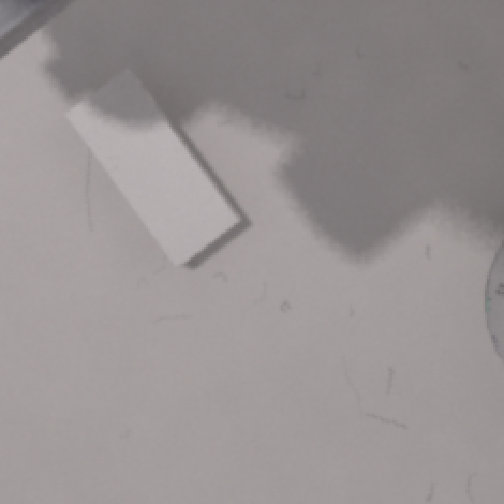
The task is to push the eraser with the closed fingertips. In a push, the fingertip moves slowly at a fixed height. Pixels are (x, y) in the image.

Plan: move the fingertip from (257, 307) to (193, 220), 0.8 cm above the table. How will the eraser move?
It slides along with almost no turn.
